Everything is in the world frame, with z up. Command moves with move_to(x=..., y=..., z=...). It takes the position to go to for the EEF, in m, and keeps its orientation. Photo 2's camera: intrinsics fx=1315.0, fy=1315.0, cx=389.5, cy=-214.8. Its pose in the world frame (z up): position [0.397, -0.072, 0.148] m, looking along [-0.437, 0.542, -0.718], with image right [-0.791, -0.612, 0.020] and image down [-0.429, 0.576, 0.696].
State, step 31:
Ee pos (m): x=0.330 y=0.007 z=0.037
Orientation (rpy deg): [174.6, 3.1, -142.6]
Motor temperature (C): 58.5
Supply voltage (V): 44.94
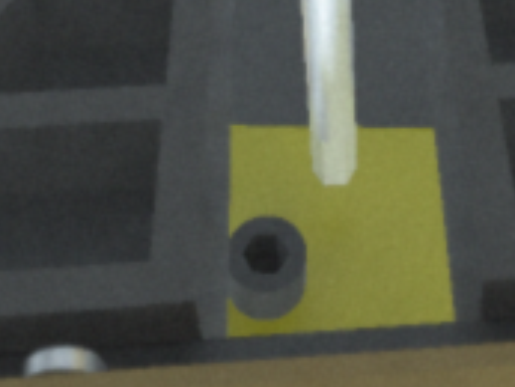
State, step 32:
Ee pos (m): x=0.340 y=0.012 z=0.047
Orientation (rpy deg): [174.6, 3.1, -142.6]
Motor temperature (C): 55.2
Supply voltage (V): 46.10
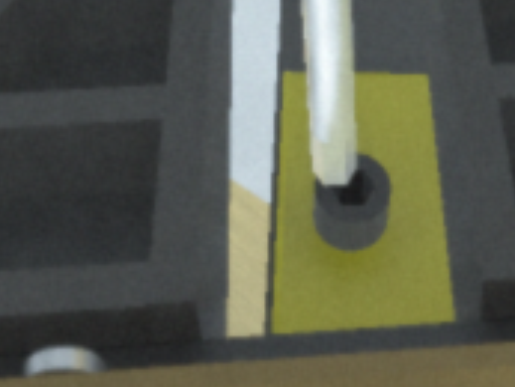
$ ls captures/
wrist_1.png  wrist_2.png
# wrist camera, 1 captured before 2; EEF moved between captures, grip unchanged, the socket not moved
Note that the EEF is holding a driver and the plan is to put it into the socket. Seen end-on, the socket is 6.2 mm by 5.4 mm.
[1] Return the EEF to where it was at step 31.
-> move_to(x=0.330, y=0.007, z=0.037)
